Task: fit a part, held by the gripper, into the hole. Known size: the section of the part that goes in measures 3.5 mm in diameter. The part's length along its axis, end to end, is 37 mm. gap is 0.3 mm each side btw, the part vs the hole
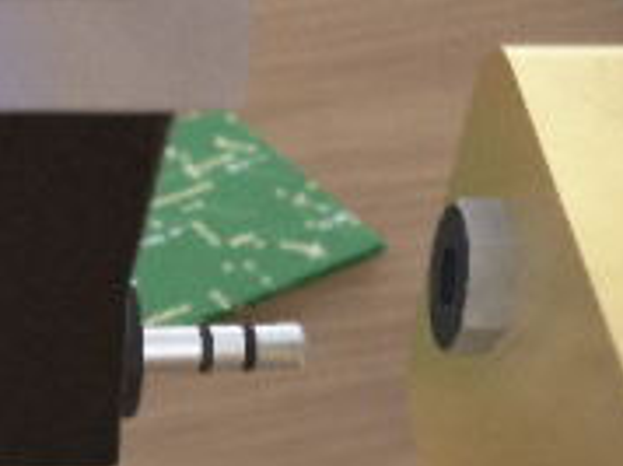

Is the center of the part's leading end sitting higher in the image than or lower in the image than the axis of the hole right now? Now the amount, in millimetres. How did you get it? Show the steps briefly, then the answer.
Tip at [302, 347], hole at [448, 277]
Gap along the axis ≈ 5.3 mm
Pushed straight in, it lands at [368, 346]
Its miss has a component of 67.6 px down in the image
Scale that way ≈ 14.16 px/mm
Offset = 67.6 / 14.16 = 4.8 mm
Final answer: lower, 4.8 mm

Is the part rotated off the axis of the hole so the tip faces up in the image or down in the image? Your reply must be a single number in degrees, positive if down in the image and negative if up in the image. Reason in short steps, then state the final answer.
Tip at [302, 347]
10 mm back along its center line: [179, 350]
If it were straight, that would be at [177, 348]
The difference has a component of 2.1 px down in the image
At about 13.03 px/mm, that's 2.1 / 13.03 = 0.2 mm
Its tail end leans asin(0.2 / 10) = 1° that way, so its tip points up in the image
Final answer: -1

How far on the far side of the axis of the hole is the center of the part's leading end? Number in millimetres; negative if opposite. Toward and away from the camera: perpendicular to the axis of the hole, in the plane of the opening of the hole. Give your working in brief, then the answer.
Tip at [302, 347], hole at [448, 277]
Gap along the axis ≈ 5.3 mm
Pushed straight in, it lands at [368, 346]
Its miss has a component of 76.2 px away from the camera
Scale that way ≈ 3.5 px/mm
Offset = 76.2 / 3.5 = 21.8 mm
Final answer: 21.8

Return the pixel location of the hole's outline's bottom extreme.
[446, 309]

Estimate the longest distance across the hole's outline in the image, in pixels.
64 px

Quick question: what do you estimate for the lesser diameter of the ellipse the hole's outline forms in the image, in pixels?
17 px
